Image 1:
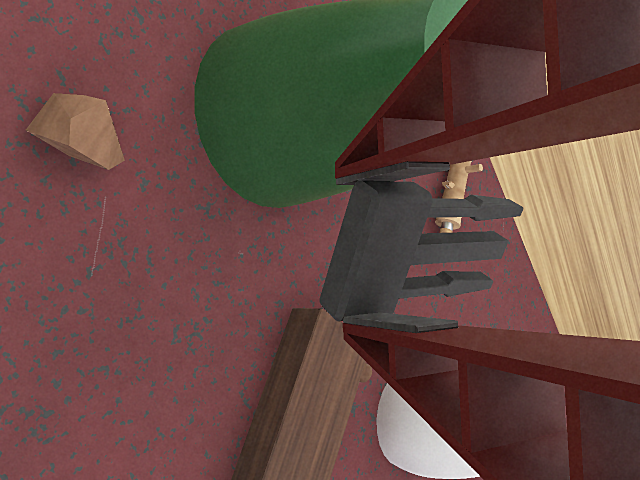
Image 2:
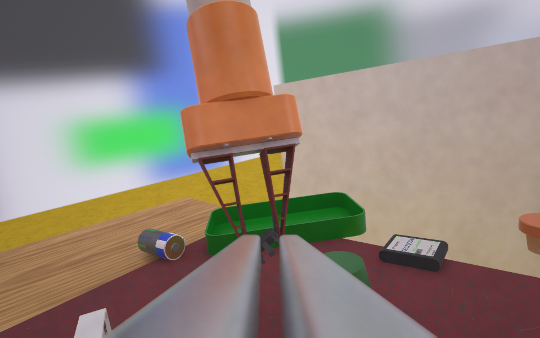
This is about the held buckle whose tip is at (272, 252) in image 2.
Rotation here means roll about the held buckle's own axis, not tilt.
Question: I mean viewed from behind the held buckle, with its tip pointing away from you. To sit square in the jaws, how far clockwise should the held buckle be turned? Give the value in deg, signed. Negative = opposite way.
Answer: -30

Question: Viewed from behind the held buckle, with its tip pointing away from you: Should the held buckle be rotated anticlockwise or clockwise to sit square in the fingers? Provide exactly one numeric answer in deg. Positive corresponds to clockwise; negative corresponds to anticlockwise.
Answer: -30

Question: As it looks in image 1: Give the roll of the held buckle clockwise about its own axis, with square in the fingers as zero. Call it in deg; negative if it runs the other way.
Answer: +30
